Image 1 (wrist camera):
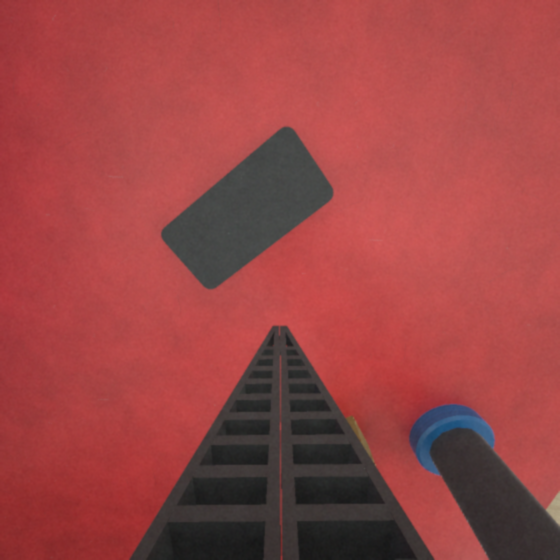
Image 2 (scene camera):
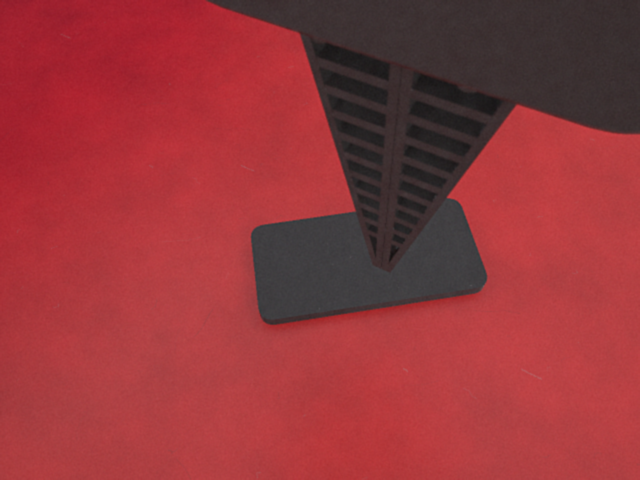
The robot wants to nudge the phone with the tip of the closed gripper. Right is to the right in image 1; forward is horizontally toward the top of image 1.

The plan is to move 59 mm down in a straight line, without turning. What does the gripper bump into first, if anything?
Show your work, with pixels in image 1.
Path of the gripper's tip: (279, 330) to (279, 295)
Height above the table: 119 mm to 59 mm
Nothing is in the way.
Answer: Nothing
